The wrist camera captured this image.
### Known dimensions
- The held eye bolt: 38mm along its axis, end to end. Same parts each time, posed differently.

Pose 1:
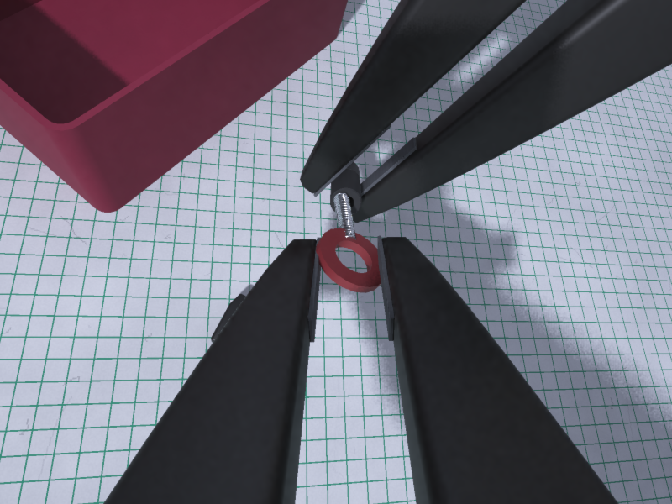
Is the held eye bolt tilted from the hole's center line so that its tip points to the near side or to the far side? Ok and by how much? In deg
11.6° to the near side
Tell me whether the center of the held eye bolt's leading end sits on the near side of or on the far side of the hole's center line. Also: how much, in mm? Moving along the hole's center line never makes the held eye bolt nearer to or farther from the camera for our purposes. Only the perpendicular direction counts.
2.5 mm to the near side
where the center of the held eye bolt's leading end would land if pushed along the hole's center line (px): [341, 196]
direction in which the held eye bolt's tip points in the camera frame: [-0.10, -0.73, 0.68]

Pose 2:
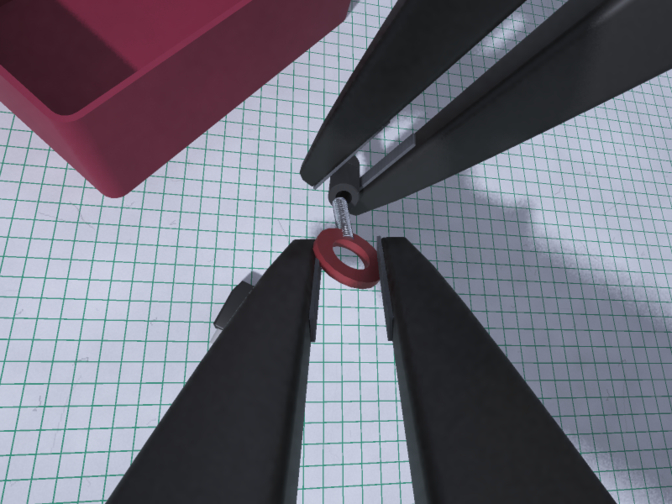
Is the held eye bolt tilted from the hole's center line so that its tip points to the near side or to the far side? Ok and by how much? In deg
1.9° to the near side
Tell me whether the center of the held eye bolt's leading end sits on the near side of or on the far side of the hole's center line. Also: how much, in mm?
0.2 mm to the far side
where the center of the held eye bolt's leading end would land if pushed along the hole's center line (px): [339, 198]
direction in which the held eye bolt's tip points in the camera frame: [-0.09, -0.66, 0.75]

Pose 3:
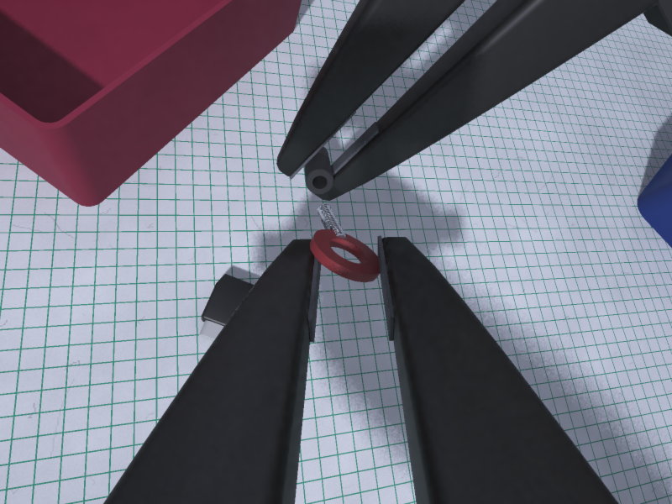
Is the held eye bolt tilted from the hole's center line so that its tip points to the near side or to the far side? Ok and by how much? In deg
1.4° to the far side
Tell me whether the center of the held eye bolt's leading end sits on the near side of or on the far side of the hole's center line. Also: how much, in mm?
1.5 mm to the near side
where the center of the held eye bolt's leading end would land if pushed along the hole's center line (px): [319, 178]
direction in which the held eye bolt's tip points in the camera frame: [-0.25, -0.55, 0.80]
